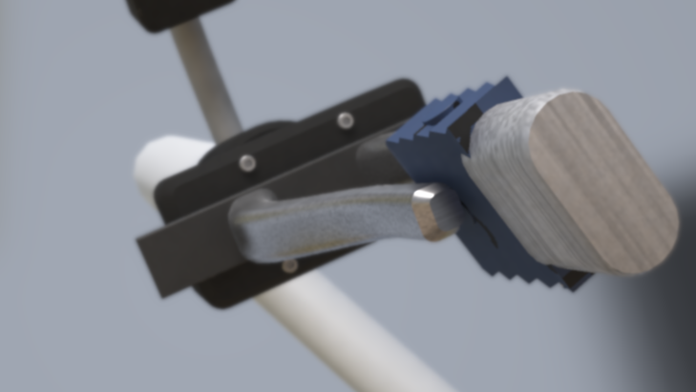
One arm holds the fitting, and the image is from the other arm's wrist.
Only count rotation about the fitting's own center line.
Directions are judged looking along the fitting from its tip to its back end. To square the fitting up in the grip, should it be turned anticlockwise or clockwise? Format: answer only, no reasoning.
Clockwise

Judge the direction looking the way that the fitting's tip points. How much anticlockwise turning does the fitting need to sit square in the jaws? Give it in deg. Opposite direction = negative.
17

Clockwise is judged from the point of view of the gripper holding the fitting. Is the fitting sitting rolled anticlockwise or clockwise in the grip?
Clockwise
